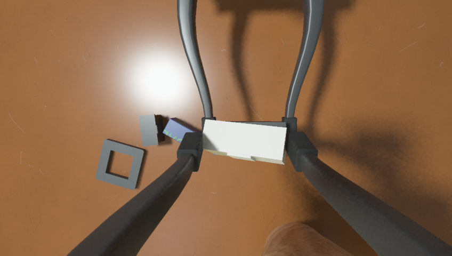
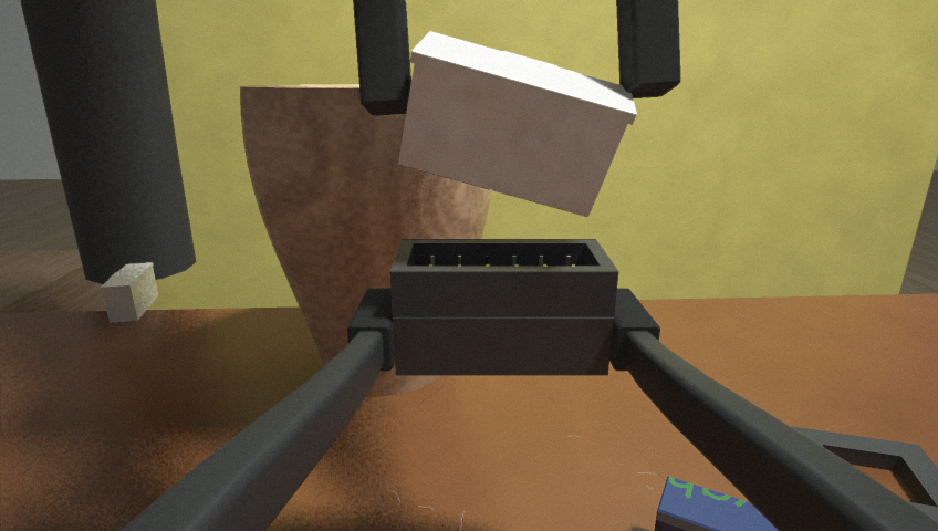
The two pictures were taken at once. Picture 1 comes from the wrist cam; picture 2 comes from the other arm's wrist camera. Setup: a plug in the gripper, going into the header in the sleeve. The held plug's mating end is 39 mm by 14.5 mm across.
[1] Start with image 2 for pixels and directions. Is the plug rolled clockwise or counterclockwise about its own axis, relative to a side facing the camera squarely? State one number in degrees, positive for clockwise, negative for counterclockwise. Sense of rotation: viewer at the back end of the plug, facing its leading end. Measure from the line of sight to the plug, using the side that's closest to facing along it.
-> -1

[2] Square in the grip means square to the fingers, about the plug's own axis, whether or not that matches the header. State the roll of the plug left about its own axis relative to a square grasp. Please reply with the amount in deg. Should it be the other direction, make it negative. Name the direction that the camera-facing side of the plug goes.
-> 10

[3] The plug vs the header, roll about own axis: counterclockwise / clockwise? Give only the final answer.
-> Clockwise

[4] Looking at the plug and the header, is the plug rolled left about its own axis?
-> Yes

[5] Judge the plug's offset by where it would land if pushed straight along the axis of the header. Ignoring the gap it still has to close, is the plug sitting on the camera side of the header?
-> No

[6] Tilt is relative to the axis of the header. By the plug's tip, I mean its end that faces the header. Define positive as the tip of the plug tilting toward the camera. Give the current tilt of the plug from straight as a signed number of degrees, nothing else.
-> -16

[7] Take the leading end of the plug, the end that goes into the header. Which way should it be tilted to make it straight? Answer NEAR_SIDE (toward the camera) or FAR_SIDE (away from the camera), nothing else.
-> NEAR_SIDE

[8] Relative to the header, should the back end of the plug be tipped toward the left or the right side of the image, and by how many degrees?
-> Toward the left side, 14 degrees

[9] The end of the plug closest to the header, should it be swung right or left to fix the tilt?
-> It should be swung right.

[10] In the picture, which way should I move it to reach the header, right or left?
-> right

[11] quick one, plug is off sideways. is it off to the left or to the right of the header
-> to the left
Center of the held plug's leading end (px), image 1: [250, 146]
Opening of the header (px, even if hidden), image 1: [248, 138]
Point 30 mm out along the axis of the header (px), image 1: [249, 144]
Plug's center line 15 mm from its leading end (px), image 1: [244, 141]
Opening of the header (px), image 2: [501, 253]
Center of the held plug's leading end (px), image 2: [497, 175]
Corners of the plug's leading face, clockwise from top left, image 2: [415, 136], [586, 184], [587, 218], [398, 165]
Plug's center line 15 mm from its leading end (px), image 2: [516, 107]
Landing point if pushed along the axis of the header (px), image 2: [495, 249]
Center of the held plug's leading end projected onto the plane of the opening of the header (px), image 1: [250, 143]
